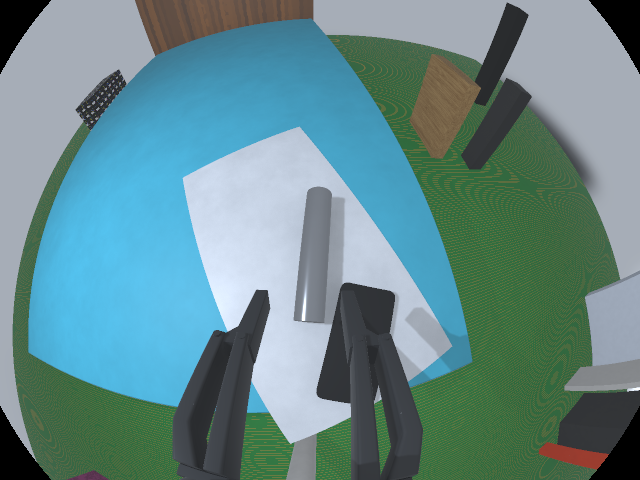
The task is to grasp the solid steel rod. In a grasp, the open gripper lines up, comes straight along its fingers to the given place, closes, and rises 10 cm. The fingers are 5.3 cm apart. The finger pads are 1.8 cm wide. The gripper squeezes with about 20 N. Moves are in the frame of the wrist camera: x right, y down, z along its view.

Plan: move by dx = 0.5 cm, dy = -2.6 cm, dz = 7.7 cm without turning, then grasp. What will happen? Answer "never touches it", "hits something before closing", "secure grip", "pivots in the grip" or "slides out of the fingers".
slides out of the fingers

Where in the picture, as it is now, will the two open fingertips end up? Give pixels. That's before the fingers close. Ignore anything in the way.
(289, 257) and (339, 257)
